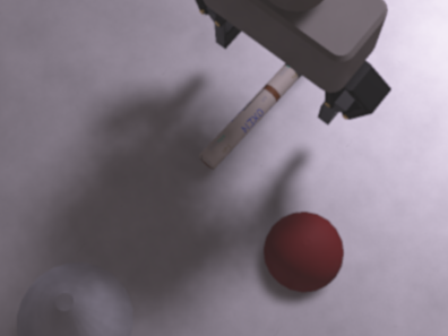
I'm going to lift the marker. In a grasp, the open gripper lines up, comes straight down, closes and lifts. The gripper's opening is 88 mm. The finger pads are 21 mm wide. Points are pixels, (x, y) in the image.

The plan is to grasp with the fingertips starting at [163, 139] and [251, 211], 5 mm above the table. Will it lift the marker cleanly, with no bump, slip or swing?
Yes
